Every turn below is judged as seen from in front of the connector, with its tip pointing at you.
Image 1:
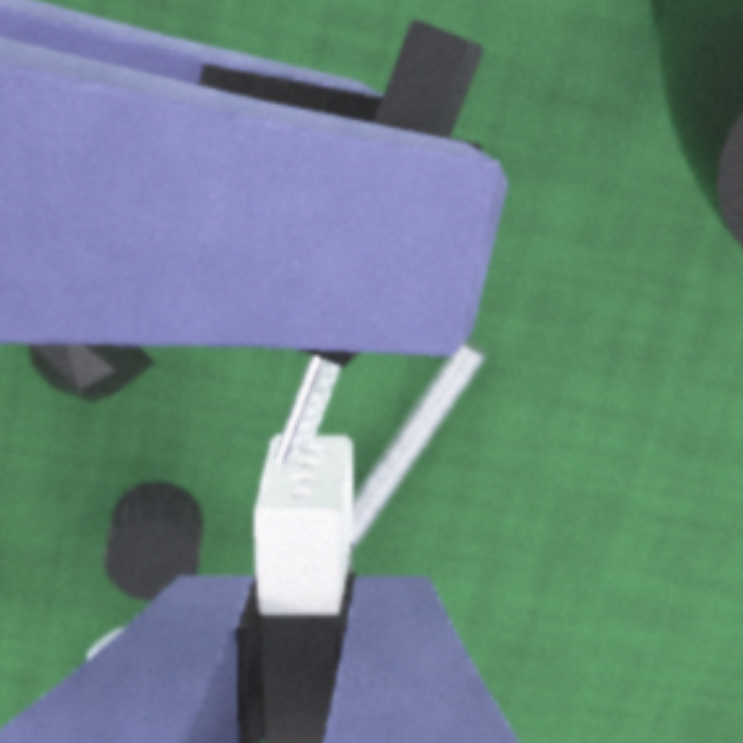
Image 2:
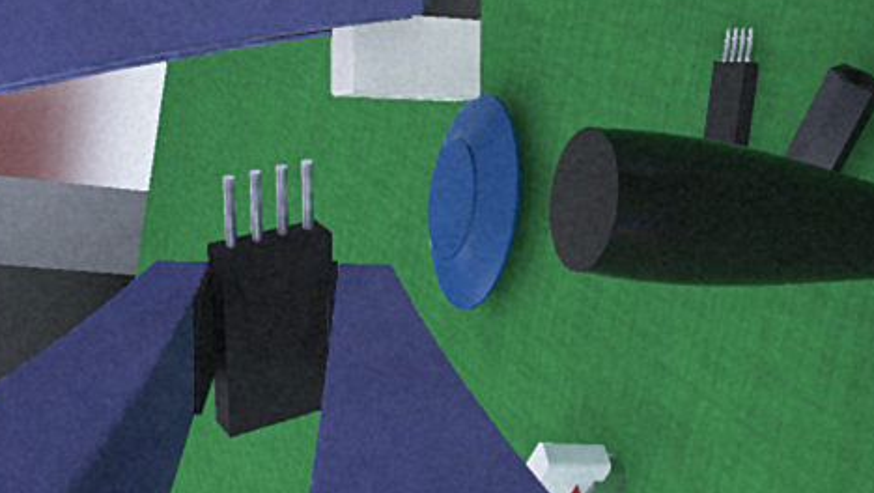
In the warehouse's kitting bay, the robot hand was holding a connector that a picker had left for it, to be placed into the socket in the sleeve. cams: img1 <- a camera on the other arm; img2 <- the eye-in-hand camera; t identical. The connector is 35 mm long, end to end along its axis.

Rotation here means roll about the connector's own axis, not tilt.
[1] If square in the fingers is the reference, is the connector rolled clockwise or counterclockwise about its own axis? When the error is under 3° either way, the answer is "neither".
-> Counterclockwise

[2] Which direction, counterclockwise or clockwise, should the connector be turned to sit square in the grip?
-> Clockwise
